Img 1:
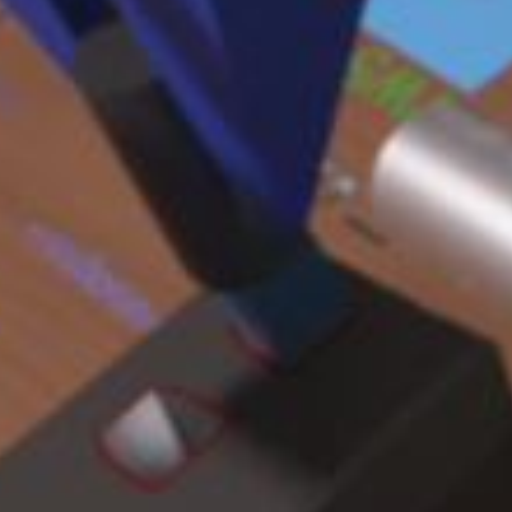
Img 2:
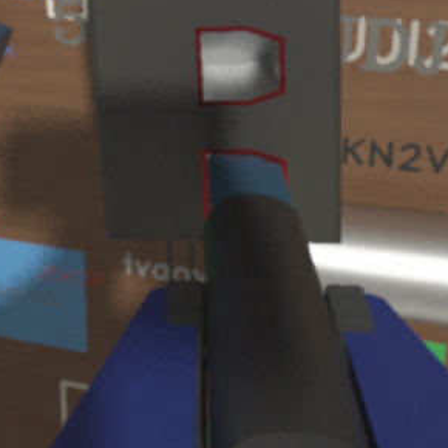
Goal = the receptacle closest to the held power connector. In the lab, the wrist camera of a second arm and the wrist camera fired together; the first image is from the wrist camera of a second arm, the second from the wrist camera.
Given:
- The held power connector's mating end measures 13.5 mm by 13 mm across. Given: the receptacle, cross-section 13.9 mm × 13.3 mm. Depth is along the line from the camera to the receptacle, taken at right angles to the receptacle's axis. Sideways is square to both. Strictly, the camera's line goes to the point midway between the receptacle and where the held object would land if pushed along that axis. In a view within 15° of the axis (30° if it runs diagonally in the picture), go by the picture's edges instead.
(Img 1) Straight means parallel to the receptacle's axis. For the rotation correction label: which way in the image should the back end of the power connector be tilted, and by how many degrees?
Right, 4°
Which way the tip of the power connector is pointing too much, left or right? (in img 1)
It points too much to the right.
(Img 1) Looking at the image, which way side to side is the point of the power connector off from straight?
Right
